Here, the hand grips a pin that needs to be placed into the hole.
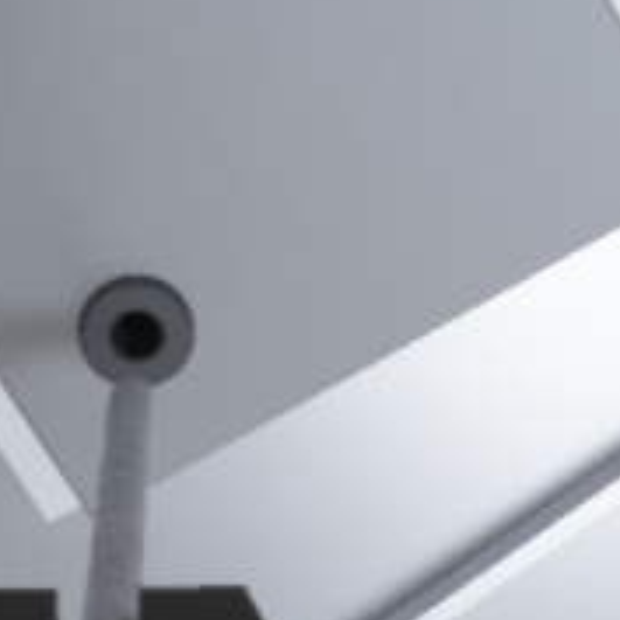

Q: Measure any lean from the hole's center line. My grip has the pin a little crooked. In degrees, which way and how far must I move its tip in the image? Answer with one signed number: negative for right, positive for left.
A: 3.8°

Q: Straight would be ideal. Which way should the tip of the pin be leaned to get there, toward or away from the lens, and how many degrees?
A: Away from the lens, 2.6°
